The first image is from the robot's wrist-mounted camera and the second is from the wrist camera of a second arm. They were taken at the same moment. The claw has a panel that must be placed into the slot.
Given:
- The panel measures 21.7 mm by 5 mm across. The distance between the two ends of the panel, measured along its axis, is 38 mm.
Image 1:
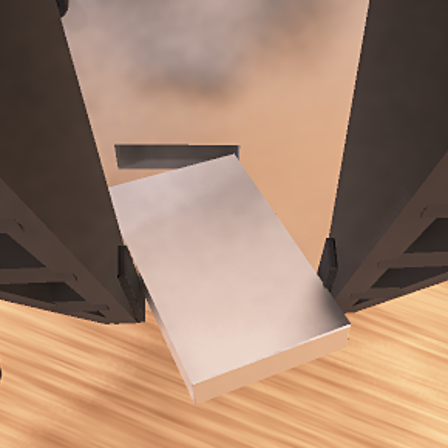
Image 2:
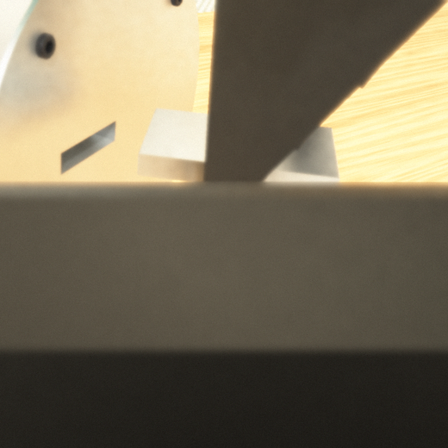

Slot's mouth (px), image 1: [178, 157]
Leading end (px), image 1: [171, 183]
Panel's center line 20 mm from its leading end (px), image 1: [219, 267]
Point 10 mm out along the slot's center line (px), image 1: [178, 193]
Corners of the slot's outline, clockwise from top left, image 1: [114, 144], [239, 145], [239, 169], [118, 168]
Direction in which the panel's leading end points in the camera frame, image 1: [-0.43, -0.73, 0.53]
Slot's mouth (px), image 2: [89, 146]
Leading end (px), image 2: [147, 139]
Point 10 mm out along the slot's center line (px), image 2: [126, 158]
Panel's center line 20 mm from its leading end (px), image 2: [242, 151]
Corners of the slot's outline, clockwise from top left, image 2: [60, 153], [116, 120], [115, 140], [60, 175]
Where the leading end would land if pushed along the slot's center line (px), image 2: [88, 121]
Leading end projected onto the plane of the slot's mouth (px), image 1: [172, 126]
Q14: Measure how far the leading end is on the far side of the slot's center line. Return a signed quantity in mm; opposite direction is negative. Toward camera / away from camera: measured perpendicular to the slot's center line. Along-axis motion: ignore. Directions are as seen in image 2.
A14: -3.7
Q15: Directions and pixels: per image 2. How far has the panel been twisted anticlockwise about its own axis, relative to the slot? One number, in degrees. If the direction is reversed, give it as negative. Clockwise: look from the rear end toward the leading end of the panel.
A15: +2
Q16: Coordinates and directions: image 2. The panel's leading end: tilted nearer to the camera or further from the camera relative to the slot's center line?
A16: Nearer
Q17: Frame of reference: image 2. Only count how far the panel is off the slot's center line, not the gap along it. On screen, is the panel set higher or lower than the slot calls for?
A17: higher
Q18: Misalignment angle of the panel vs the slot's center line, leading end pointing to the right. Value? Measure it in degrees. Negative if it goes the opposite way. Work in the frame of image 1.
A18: -20
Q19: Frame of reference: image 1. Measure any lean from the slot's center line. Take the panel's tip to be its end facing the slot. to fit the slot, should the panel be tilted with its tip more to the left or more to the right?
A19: right
